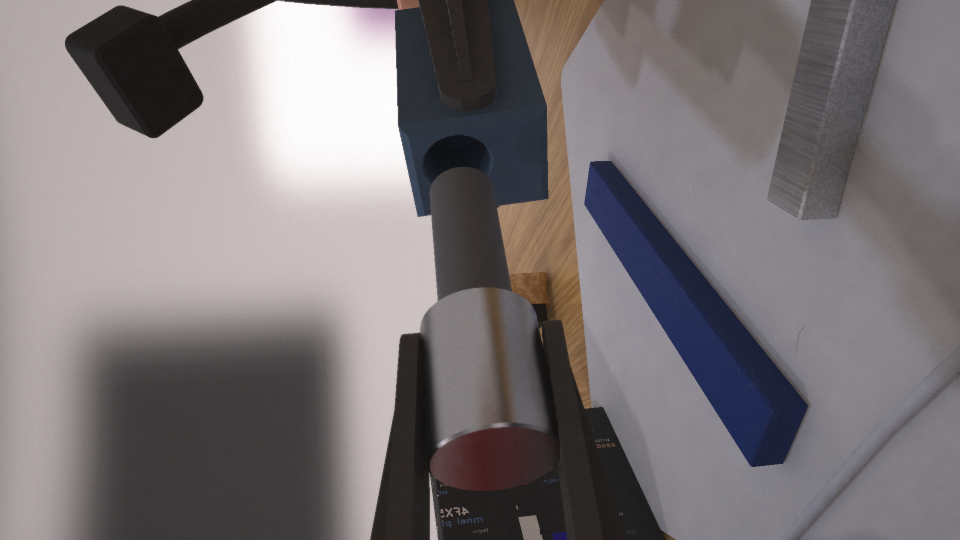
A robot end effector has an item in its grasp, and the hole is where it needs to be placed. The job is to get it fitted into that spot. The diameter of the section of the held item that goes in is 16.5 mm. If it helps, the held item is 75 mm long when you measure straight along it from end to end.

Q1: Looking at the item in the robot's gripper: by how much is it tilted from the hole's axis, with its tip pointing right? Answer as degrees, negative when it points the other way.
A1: 0.0
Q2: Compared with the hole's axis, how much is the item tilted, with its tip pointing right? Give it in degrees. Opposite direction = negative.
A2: 0.0
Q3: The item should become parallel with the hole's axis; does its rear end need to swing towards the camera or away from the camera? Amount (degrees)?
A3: 0.0°
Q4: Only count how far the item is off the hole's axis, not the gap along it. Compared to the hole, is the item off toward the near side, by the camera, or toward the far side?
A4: Toward the near side, 2 mm.
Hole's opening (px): (457, 164)
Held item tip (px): (461, 192)
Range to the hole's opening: 18.0 cm
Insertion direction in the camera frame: [-0.10, -0.72, 0.68]
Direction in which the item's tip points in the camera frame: [-0.10, -0.72, 0.68]
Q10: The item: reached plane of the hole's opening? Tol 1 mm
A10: No
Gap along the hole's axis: 14 mm
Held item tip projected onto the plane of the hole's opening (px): (457, 159)
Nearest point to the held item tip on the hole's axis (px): (462, 198)
